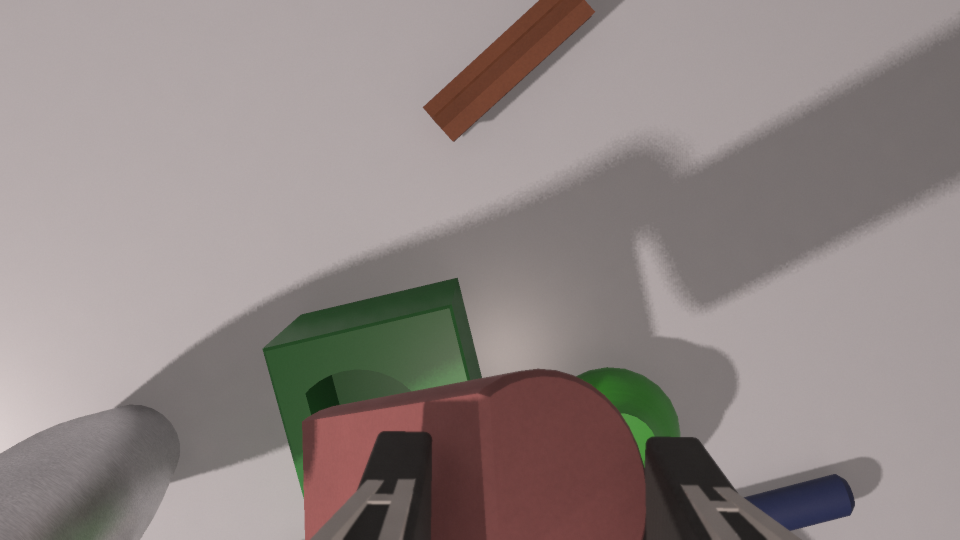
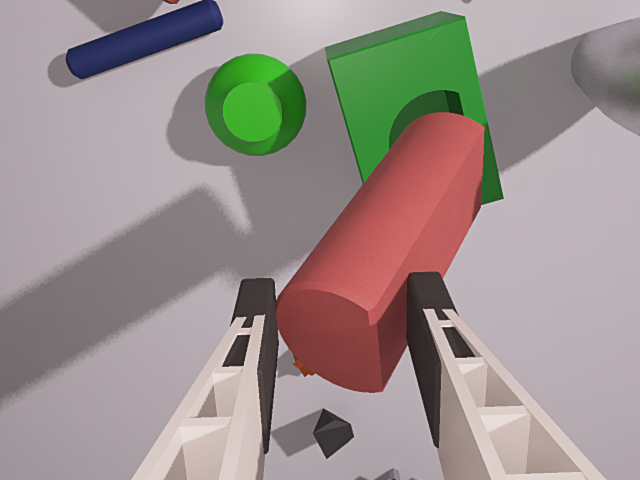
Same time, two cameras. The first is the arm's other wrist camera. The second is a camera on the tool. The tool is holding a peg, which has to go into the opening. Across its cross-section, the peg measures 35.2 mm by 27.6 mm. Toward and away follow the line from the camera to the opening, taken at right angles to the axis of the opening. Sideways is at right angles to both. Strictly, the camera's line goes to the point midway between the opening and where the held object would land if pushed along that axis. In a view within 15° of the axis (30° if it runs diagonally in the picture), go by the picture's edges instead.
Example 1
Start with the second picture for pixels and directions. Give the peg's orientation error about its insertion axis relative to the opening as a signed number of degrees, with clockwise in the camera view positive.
15°

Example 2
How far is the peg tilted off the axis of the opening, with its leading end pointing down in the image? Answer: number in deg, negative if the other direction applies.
-19

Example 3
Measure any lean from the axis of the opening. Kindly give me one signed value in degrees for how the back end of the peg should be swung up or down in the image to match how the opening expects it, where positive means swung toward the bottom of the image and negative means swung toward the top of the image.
-19°

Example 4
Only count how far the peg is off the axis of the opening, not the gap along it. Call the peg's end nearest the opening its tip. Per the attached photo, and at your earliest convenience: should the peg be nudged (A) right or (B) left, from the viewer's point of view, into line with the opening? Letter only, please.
A

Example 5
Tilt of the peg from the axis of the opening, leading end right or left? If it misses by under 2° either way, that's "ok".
right
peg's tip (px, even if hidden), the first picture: [347, 488]
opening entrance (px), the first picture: [360, 439]
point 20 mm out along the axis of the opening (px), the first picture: [348, 468]
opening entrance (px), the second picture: [439, 141]
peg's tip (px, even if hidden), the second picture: [451, 161]
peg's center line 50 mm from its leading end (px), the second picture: [387, 263]
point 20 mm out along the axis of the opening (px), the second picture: [450, 154]
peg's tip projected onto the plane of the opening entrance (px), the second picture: [435, 140]
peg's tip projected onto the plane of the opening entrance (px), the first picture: [366, 442]
